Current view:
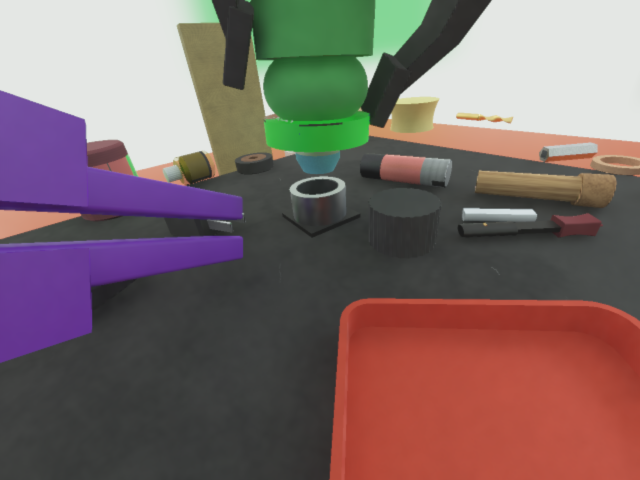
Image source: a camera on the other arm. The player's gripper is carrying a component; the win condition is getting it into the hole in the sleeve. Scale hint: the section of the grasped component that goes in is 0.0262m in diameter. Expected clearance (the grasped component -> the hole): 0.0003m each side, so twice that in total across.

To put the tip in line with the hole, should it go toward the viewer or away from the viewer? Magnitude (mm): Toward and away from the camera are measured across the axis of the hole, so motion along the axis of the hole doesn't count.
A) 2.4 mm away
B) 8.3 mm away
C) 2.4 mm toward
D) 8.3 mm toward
B
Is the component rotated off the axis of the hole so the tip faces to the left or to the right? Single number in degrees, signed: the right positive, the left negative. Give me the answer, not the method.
-3
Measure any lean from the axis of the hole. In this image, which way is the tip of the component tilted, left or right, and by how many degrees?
Left, 3 degrees
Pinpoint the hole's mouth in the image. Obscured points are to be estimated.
(317, 186)
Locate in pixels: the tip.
(318, 169)
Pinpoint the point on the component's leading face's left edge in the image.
(303, 170)
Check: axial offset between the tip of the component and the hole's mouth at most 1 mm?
no
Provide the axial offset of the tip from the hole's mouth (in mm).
13.9
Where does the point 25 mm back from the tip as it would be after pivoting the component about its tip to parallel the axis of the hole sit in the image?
(314, 125)
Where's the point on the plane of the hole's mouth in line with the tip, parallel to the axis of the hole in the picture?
(320, 190)
